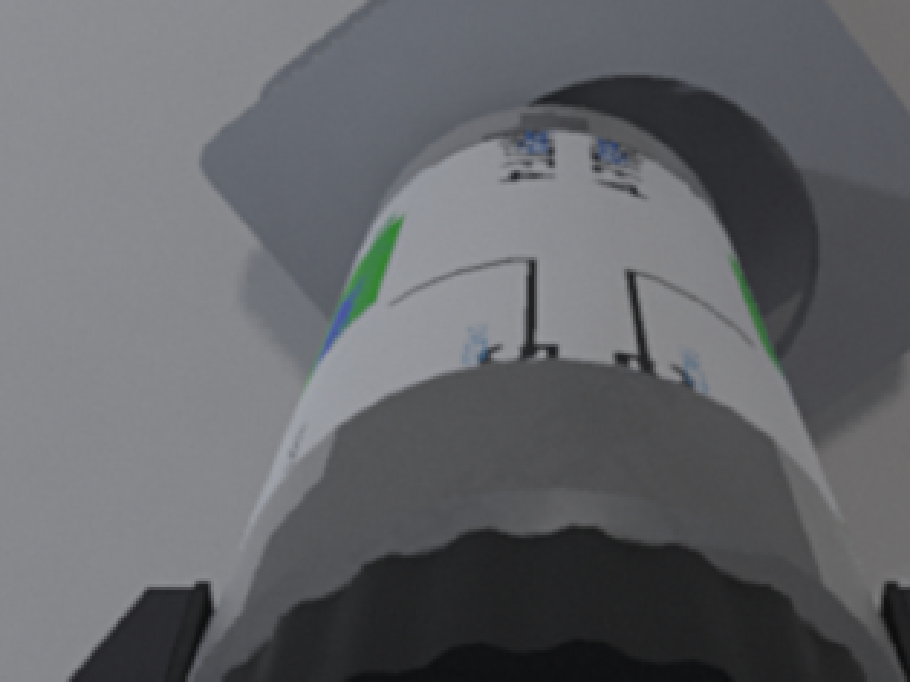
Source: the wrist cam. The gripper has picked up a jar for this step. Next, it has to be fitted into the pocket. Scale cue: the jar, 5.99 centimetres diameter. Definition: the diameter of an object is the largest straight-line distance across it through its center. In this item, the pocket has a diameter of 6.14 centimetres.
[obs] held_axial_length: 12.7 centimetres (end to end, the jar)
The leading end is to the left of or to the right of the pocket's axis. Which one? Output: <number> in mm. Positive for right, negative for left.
-13.8
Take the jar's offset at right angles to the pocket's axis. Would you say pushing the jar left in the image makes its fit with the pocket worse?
Yes
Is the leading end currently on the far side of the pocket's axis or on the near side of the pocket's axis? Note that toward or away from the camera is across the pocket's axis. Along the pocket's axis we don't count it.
Far side
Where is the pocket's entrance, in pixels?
[630, 258]
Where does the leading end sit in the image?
[547, 280]
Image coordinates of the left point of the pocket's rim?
[443, 273]
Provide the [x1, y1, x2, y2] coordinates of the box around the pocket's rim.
[442, 74, 818, 432]
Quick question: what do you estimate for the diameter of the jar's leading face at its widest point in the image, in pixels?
341 px
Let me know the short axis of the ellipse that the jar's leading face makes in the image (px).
321 px
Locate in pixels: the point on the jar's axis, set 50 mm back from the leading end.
[547, 434]
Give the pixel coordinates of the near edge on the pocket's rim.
[616, 75]
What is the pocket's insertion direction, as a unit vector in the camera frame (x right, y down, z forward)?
[0.00, -0.18, 0.98]
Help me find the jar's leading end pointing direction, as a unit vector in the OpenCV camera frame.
[0.00, -0.18, 0.98]
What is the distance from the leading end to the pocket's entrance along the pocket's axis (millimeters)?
0.2 mm
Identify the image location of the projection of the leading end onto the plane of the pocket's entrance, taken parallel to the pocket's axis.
[547, 279]
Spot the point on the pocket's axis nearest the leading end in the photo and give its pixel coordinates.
[630, 259]
